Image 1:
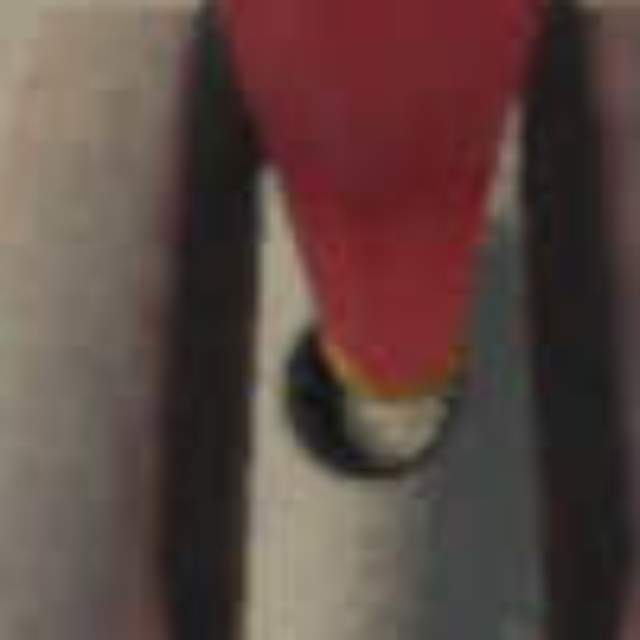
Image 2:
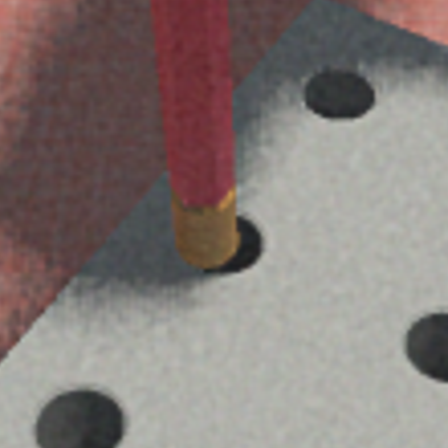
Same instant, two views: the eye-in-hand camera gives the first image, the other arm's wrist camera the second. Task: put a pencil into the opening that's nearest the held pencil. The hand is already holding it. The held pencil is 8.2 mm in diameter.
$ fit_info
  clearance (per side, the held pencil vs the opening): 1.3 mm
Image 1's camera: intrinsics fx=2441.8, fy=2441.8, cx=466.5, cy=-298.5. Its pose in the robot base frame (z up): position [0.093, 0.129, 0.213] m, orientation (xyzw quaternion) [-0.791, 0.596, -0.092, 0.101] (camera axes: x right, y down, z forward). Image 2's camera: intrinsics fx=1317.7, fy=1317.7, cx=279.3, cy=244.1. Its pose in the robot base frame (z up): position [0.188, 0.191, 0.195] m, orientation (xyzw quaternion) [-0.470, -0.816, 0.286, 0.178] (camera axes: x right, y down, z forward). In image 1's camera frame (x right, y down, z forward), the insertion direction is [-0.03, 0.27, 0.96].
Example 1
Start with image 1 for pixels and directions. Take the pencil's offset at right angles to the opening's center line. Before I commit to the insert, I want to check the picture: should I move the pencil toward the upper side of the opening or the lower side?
Move it toward the lower side in the picture.
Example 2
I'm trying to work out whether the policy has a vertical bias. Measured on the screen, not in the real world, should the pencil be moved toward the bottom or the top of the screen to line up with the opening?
Bottom
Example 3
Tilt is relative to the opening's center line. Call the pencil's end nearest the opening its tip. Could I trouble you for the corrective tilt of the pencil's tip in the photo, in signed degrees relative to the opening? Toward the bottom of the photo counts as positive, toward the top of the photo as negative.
-4°
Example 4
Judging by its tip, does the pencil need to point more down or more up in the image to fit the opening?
up
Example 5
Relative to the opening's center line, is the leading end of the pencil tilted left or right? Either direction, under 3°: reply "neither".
neither
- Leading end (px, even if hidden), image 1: x=394, y=337
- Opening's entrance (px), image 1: x=371, y=388
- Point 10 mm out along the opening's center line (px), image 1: x=369, y=388
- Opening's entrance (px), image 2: x=223, y=240
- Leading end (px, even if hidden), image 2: x=207, y=246
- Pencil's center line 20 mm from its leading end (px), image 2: x=199, y=150
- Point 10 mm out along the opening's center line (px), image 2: x=222, y=191
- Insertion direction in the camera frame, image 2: [-0.02, 0.63, 0.77]
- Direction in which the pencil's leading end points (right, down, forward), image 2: [0.00, 0.58, 0.81]
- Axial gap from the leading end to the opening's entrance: 2 mm
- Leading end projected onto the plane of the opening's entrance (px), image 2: x=207, y=255
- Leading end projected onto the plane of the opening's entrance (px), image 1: x=394, y=337
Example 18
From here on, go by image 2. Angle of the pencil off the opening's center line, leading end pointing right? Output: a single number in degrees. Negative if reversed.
1
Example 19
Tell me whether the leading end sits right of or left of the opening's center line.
Left
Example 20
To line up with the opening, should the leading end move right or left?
Right
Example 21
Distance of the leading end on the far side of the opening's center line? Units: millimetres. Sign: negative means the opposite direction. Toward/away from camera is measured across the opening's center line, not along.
-2
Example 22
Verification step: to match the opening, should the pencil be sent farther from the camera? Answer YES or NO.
YES
